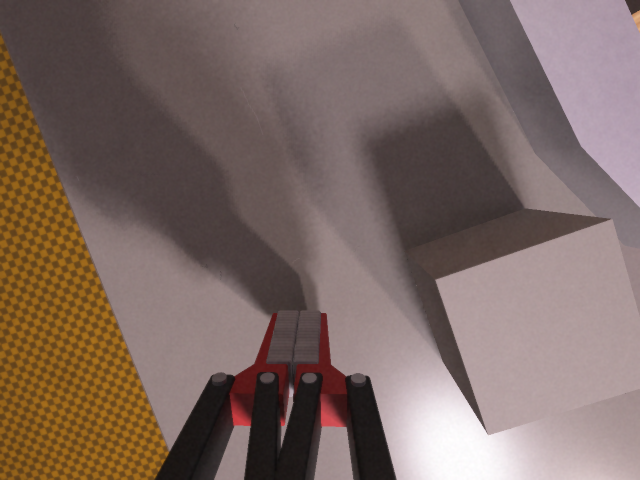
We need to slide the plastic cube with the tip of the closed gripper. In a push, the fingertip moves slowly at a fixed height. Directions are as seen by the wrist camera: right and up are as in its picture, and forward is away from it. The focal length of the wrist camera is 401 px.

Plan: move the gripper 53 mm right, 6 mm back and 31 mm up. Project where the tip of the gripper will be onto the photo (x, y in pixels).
(432, 251)

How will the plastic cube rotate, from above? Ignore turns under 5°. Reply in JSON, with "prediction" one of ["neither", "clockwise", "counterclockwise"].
{"prediction": "clockwise"}
